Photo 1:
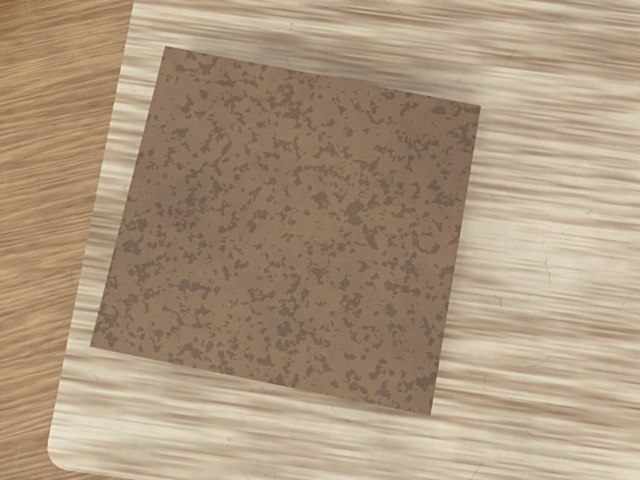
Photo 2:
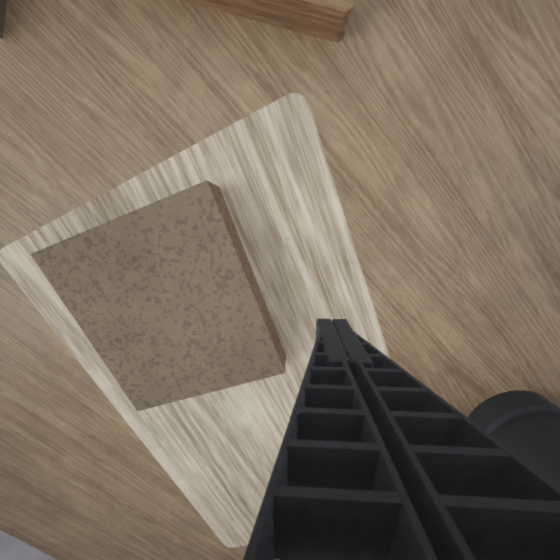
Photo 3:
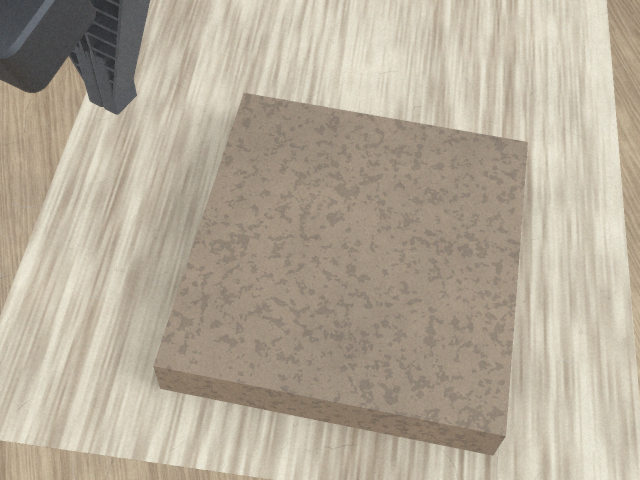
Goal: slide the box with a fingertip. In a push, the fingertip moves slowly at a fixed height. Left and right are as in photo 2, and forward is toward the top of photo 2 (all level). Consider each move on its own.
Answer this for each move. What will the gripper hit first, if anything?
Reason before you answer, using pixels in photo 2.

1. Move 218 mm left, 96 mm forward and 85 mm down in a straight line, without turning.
Path of the gripper's tip: (330, 330) to (79, 184)
Height above the table: 71 mm to -14 mm
After 133 mm, a finger hits the box at (174, 247).
Answer: The box

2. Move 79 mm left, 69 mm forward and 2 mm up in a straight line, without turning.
Path of the gripper's tip: (330, 330) to (182, 206)
Height above the table: 71 mm to 73 mm
Nothing is in the way.
Answer: Nothing

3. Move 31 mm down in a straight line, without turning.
Path of the gripper's tip: (330, 330) to (322, 308)
Height above the table: 71 mm to 40 mm
Nothing is in the way.
Answer: Nothing
